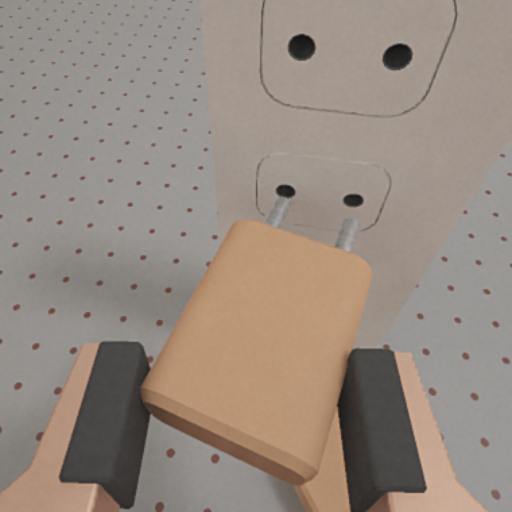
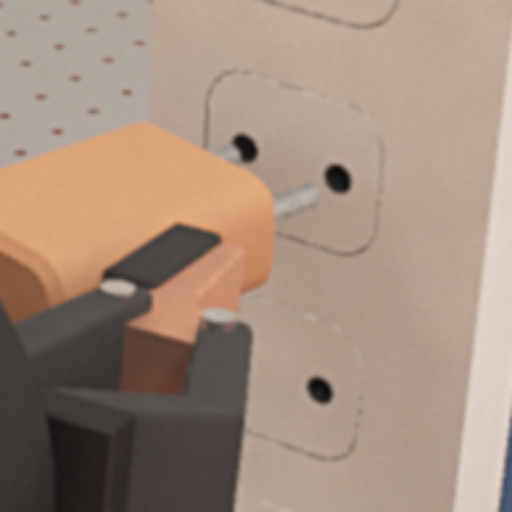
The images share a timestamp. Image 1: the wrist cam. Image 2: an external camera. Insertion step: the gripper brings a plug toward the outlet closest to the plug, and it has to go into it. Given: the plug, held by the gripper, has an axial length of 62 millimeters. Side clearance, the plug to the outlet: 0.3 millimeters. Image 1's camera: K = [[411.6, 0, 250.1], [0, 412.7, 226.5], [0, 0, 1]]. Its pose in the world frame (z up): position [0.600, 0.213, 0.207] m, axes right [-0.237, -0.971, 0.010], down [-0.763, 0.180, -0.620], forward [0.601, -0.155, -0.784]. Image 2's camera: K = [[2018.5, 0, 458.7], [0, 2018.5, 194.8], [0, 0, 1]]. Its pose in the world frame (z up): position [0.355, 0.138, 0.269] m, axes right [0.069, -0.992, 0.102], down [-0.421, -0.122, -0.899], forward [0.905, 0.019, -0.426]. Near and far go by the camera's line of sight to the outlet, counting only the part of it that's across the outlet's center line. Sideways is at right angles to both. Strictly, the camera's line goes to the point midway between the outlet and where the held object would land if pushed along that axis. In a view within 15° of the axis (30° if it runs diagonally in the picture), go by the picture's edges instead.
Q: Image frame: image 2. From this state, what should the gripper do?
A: Tilt the plug's back end 8 deg down in the image and 10 deg closer to the camera, pivoting on its tip. Then guide it straight in.
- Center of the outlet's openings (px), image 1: [319, 196]
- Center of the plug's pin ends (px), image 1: [317, 211]
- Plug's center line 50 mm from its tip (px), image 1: [245, 386]
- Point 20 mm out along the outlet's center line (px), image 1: [313, 254]
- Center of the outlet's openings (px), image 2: [290, 163]
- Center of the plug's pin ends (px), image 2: [272, 174]
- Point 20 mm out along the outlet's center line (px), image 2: [226, 202]
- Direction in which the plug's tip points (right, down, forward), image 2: [0.65, -0.28, 0.71]
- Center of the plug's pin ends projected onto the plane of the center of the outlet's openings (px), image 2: [290, 163]
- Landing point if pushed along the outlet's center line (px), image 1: [319, 196]
